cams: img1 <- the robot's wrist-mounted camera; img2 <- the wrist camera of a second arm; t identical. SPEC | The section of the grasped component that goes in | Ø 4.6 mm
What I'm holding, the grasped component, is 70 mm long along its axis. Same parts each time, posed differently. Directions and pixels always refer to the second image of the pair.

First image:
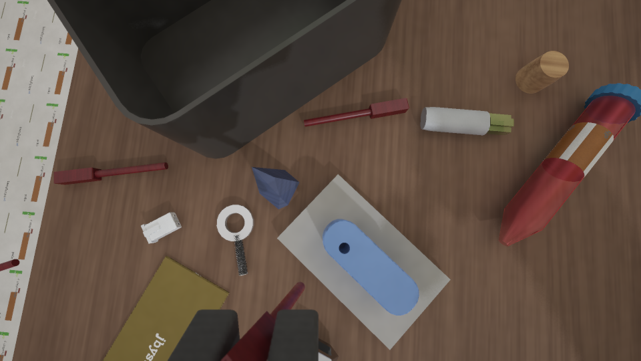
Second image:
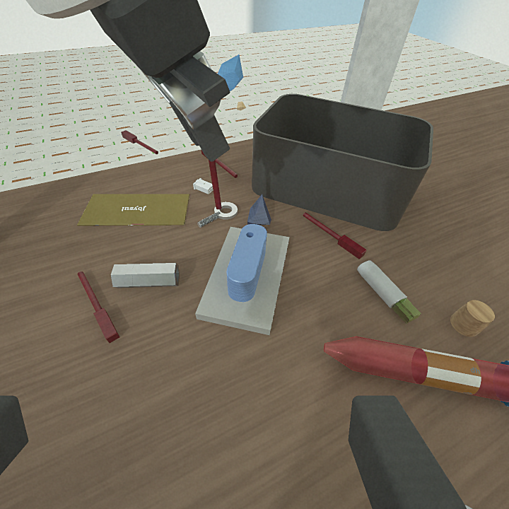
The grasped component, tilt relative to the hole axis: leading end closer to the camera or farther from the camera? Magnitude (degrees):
Closer, 7 deg
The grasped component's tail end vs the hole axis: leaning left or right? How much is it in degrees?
Left, 4 deg
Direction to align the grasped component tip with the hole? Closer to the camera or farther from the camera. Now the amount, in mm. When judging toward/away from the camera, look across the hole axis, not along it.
Closer, 12 mm
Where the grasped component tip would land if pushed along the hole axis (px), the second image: (220, 224)

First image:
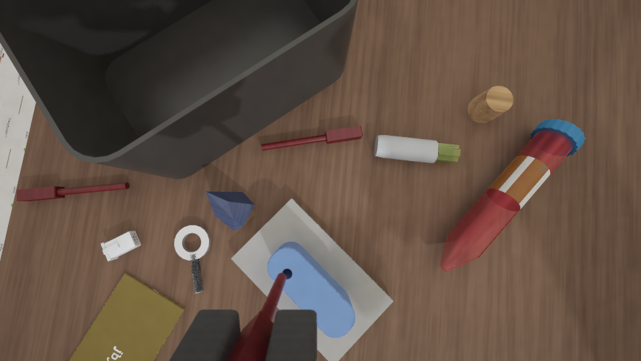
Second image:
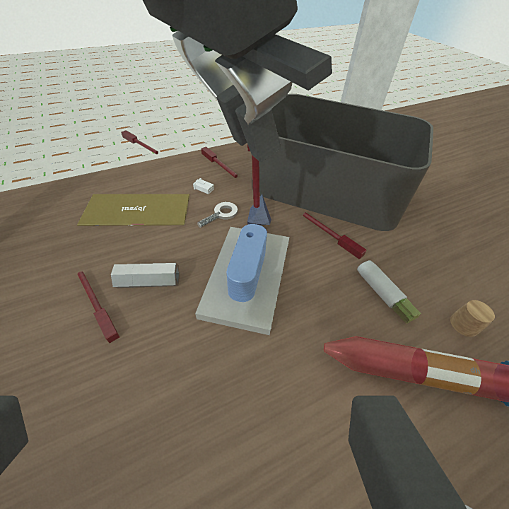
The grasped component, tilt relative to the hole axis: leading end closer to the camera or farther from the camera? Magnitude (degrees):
Farther, 2 deg
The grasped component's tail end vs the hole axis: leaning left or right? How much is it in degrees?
Left, 3 deg
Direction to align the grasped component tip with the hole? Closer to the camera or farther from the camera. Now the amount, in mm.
Closer, 2 mm
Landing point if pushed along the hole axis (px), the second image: (255, 232)
